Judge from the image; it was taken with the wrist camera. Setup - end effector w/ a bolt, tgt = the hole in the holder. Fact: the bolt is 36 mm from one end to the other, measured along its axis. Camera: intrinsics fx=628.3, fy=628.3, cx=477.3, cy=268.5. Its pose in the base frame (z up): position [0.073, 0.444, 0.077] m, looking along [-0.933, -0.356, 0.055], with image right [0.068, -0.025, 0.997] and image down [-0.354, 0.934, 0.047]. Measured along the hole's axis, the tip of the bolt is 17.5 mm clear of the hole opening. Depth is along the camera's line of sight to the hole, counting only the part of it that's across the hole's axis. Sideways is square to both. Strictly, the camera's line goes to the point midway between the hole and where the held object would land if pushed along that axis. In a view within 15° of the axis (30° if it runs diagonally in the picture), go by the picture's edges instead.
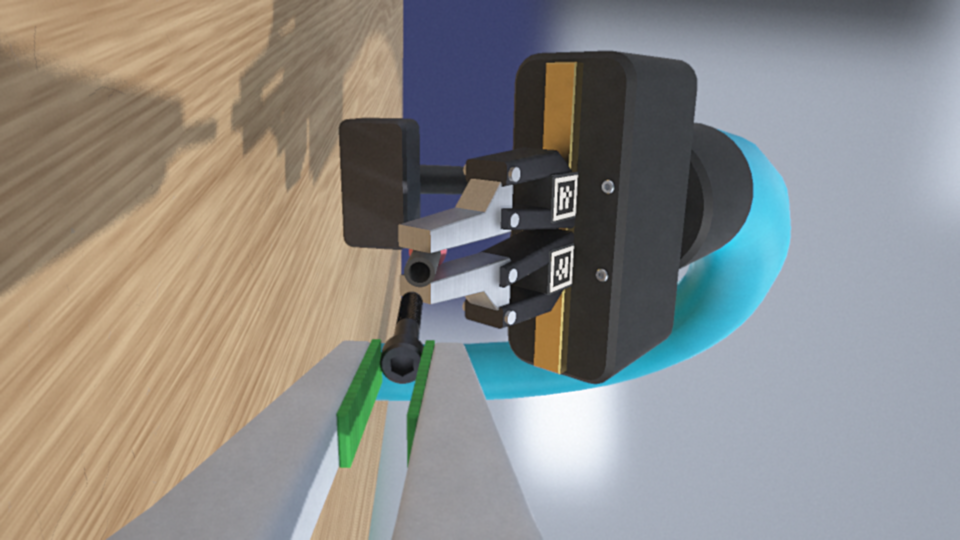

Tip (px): (411, 301)
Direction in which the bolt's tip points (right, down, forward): [-0.05, -0.31, 0.95]
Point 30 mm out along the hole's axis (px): (406, 306)
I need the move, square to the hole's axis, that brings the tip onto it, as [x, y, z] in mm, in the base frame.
[1.7, -2.4, 0.0]
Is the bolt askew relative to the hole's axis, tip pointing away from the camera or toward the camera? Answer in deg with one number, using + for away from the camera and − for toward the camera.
-1
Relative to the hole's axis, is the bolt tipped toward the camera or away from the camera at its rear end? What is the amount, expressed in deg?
Away, 1 degree
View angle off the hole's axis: 17 degrees
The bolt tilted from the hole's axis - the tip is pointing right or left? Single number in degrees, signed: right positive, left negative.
-4
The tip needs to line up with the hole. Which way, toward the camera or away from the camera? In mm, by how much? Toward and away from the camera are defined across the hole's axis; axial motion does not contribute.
Toward, 2.8 mm
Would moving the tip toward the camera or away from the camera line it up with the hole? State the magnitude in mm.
Toward, 2.8 mm
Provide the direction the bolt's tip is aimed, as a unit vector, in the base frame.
[-0.78, -0.63, -0.01]
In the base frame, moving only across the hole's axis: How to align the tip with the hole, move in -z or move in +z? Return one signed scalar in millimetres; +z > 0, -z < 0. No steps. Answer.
0.0
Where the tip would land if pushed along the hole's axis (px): (418, 282)
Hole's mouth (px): (419, 272)
